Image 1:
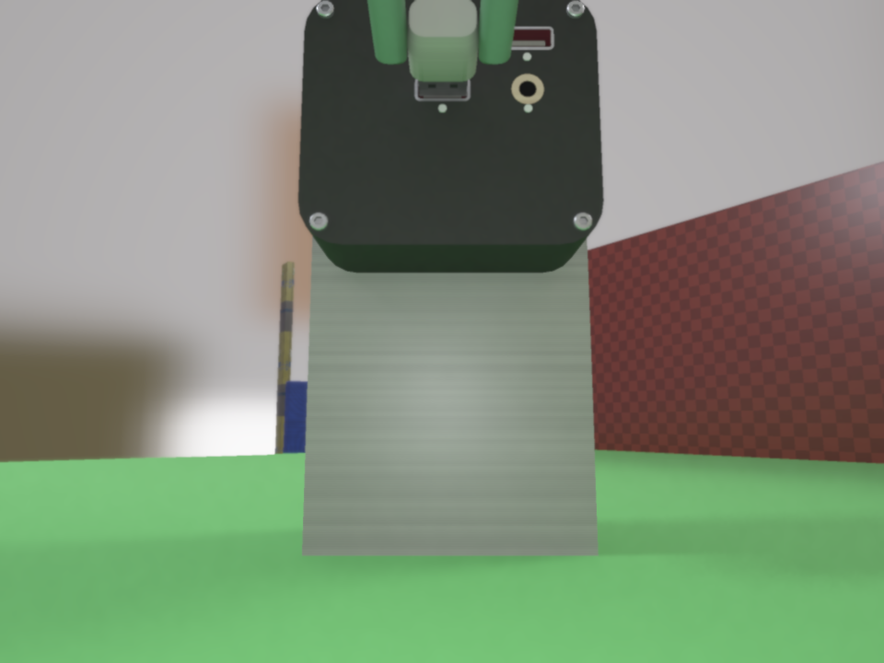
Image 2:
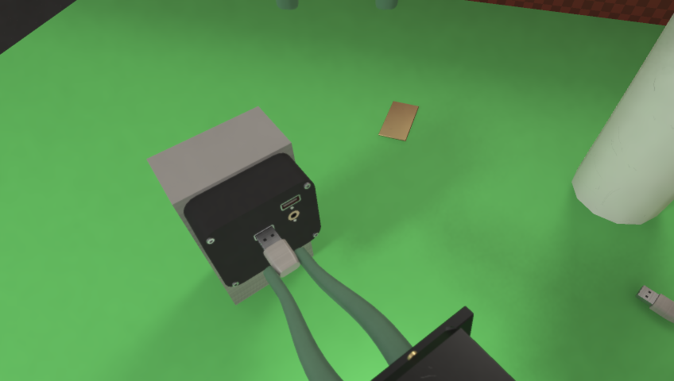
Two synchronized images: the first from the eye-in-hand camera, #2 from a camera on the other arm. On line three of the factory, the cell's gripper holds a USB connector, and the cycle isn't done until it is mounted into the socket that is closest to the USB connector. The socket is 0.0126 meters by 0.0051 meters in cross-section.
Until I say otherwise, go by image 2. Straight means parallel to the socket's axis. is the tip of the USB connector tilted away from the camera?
no
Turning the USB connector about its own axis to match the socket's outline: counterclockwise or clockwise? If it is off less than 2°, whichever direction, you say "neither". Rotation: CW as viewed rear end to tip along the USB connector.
neither
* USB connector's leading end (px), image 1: x=442, y=88
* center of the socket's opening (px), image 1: x=442, y=89
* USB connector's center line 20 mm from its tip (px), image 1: x=442, y=45
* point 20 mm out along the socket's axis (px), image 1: x=442, y=39
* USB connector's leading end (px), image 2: x=264, y=232
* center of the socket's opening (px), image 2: x=264, y=232
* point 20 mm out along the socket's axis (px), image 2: x=280, y=255
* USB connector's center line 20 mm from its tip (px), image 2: x=281, y=256
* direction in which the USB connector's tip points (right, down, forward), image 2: [-0.58, -0.67, 0.46]
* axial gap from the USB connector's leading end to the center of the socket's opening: 0.2 mm
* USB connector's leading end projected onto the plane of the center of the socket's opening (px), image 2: x=264, y=232
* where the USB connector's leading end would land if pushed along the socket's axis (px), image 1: x=442, y=88
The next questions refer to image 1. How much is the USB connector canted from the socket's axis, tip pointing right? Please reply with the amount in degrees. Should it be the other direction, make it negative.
0
